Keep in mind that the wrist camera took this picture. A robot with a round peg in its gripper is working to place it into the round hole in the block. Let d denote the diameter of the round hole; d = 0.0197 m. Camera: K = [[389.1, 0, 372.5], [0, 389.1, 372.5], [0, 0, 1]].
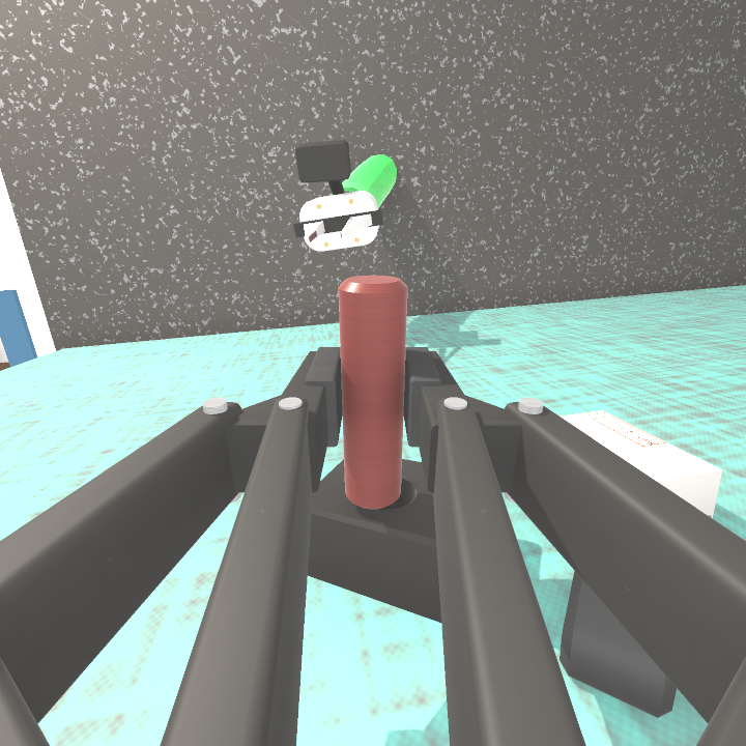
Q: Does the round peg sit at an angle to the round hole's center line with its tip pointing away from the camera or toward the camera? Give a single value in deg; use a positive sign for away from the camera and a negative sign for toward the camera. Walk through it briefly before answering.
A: If it were straight, the round peg would be seen about 56° from end-on
It's seen about 50° from end-on
Its top leans 56 - 50 = 6° toward the camera, so its tip points away from the camera
Answer: 6

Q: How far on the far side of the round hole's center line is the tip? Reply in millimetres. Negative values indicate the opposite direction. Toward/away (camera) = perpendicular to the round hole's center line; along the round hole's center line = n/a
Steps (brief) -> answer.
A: Tip at (373, 494), round hole at (387, 490)
Gap along the axis ≈ 2.6 mm
Pushed straight in, it lands at (373, 501)
Its miss has a component of 9.7 px toward the camera
Scale that way ≈ 1.75 px/mm
Offset = 9.7 / 1.75 = 5.5 mm
Answer: -5.5

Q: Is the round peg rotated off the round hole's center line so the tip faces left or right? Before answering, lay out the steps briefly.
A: Tip at (373, 494)
50 mm back along its center line: (373, 347)
If it were straight, that would be at (361, 343)
The difference has a component of 11.5 px right
At about 3.54 px/mm, that's 11.5 / 3.54 = 3.2 mm
Its top leans asin(3.2 / 50) = 4° that way, so its tip points left
Answer: Left

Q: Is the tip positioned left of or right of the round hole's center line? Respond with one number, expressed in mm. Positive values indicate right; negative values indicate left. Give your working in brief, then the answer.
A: Tip at (373, 494), round hole at (387, 490)
Gap along the axis ≈ 2.6 mm
Pushed straight in, it lands at (373, 501)
Its miss has a component of 14.3 px left
Scale that way ≈ 3.0 px/mm
Offset = 14.3 / 3.0 = 4.8 mm
Answer: -4.8

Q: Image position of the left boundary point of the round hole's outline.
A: (358, 492)

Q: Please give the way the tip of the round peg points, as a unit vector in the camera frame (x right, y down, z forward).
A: [0.00, 0.93, 0.38]
